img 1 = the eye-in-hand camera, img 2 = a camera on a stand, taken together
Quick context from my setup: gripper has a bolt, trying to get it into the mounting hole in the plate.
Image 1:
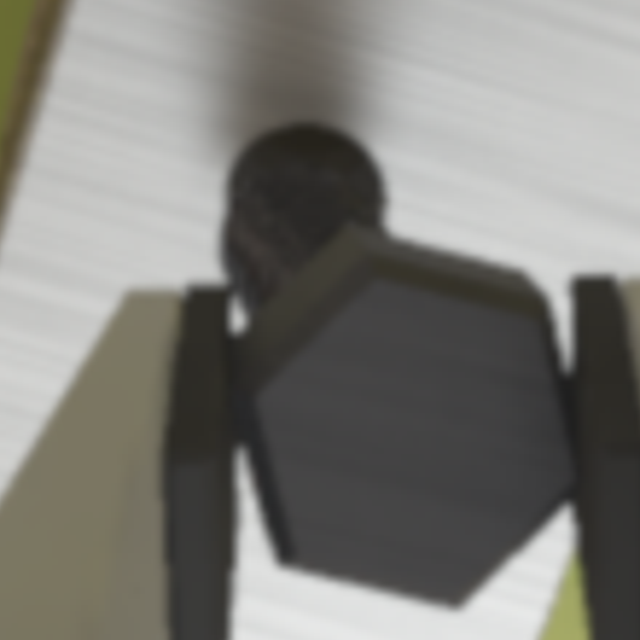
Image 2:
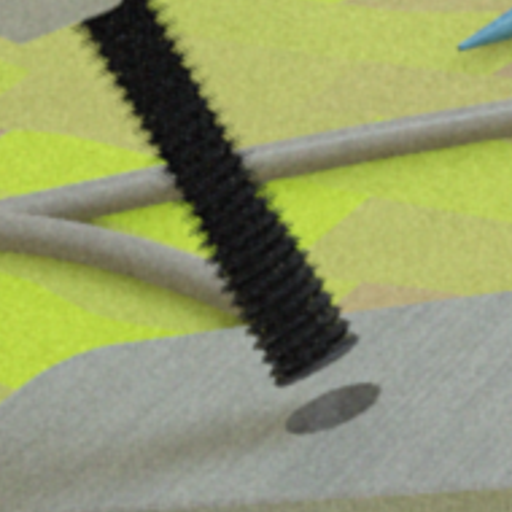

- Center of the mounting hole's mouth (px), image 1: (305,200)
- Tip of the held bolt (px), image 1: (296,240)
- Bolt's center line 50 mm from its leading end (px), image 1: (409,425)
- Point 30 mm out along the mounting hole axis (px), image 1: (298,393)
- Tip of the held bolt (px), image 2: (318,364)
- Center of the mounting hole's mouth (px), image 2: (332,408)
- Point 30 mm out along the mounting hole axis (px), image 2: (217,135)
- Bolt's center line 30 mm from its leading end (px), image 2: (165,97)
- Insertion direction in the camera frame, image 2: [0.39, 0.85, 0.35]
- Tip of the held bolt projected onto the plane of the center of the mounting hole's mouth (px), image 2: (337,409)
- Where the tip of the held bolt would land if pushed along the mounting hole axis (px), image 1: (297,210)
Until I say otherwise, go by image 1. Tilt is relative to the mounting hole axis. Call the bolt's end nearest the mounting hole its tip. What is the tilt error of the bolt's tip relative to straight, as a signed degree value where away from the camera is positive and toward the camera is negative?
+11°
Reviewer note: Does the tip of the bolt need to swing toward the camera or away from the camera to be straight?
The tip needs to swing 11° toward the camera.
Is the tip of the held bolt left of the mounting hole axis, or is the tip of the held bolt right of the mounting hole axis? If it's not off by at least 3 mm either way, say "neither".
neither
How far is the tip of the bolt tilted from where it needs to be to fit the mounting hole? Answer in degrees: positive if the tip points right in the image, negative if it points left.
-7°
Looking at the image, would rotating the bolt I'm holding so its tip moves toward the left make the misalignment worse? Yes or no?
Yes
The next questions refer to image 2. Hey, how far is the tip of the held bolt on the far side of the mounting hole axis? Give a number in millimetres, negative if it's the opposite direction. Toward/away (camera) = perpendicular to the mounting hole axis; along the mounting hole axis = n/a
-0.7
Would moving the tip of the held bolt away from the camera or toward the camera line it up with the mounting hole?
Away
